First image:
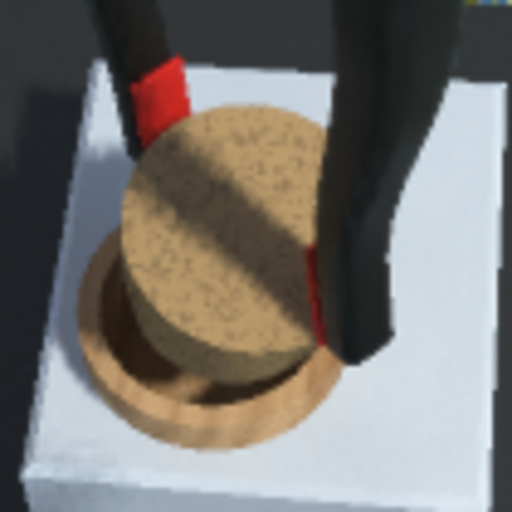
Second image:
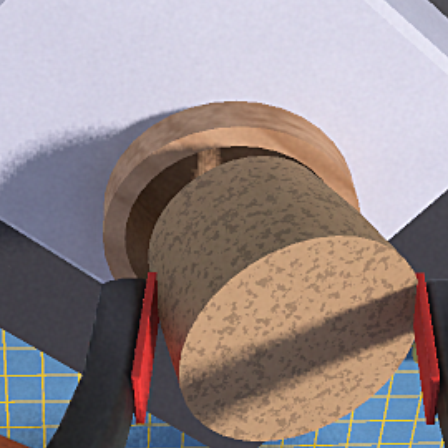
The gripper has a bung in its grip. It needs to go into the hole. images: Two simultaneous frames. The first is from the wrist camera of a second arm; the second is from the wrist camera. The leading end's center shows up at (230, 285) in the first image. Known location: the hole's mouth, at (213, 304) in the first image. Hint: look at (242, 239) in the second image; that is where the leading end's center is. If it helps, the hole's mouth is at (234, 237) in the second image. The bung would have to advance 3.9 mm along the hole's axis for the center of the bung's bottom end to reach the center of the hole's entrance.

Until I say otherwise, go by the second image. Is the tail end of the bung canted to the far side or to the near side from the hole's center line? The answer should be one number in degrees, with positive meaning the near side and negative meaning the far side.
-2
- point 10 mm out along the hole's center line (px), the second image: (239, 279)
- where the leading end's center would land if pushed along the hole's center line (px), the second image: (240, 223)
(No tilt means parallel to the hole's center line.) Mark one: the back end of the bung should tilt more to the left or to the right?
left
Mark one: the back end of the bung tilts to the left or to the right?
right
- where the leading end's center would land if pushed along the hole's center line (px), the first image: (231, 299)
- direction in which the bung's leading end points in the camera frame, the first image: [-0.09, 0.32, 0.94]
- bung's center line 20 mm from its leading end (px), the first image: (249, 235)
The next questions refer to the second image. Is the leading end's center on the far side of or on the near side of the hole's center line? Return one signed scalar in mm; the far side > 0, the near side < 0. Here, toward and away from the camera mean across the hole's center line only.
-2.4
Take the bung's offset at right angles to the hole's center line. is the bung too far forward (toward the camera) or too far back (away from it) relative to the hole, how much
too far forward, 2.4 mm
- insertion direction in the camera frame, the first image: [0.06, 0.52, 0.85]
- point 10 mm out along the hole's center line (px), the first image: (210, 266)
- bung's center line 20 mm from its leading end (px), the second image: (294, 326)
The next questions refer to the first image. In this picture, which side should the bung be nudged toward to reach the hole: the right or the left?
It should be nudged toward the left.
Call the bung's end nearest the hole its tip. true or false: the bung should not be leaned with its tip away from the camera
true
